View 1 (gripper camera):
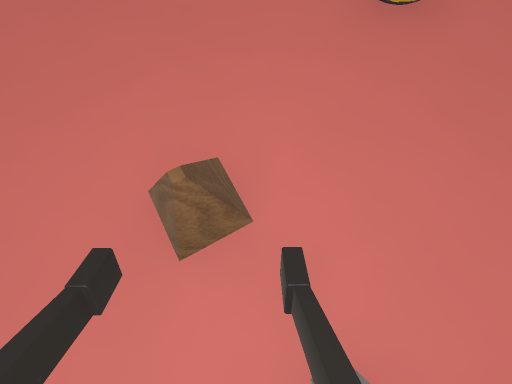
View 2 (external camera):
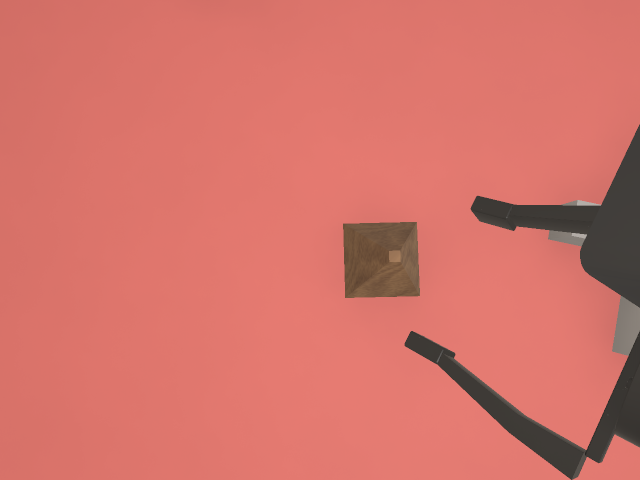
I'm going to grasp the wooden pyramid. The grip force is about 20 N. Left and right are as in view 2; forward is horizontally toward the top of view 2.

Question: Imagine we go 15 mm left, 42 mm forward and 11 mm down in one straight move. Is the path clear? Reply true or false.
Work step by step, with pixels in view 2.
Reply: Path of the gripper's tip: (446, 273) to (416, 208)
Height above the table: 28 mm to 18 mm
After 33 mm, a finger hits the wooden pyramid at (403, 287).
Answer: false
